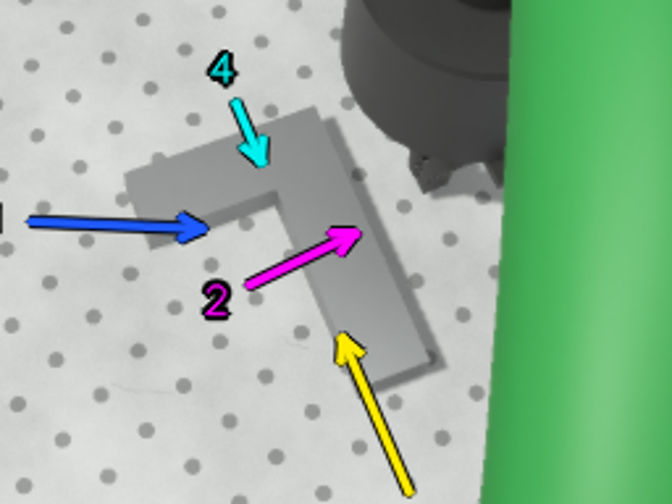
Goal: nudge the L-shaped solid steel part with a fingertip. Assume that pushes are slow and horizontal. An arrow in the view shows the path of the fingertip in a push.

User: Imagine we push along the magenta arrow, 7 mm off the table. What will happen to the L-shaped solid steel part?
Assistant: It slides, and turns counterclockwise by about 15° (seen from above).
